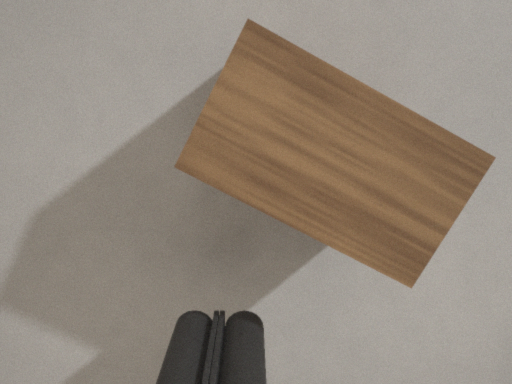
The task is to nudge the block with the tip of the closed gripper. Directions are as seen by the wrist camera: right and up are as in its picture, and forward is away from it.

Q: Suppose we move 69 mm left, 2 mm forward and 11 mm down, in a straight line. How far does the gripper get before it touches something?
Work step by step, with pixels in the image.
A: Path of the gripper's tip: (219, 328) to (11, 360)
Height above the table: 29 mm to 29 mm
Nothing is in the way.
Answer: All the way

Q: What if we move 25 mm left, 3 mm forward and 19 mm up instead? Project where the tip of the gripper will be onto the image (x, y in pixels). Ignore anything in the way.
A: (145, 268)

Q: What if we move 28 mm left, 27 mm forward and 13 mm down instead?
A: (153, 342)
